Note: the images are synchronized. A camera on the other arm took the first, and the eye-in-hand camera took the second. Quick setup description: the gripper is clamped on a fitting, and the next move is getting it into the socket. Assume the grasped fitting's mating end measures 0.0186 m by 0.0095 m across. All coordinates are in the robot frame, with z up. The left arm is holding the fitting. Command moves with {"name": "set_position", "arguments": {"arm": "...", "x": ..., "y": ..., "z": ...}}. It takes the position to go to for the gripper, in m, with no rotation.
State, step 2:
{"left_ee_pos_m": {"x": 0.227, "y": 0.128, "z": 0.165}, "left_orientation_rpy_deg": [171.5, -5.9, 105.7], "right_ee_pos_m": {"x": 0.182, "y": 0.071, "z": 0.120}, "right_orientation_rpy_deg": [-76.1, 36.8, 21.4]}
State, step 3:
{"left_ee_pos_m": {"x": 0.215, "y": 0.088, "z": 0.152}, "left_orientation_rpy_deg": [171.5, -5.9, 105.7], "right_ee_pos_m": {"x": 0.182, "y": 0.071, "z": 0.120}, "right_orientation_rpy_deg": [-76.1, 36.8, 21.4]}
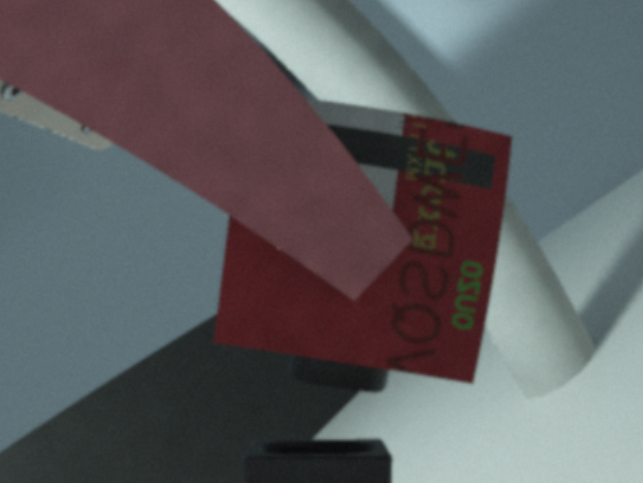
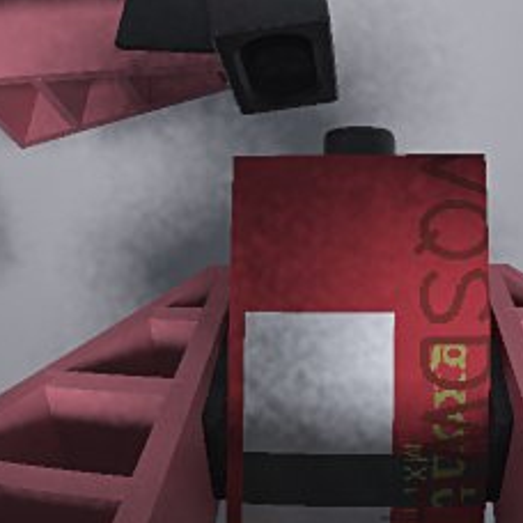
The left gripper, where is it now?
{"x": 0.215, "y": 0.088, "z": 0.152}
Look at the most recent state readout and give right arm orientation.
[-76.1, 36.8, 21.4]
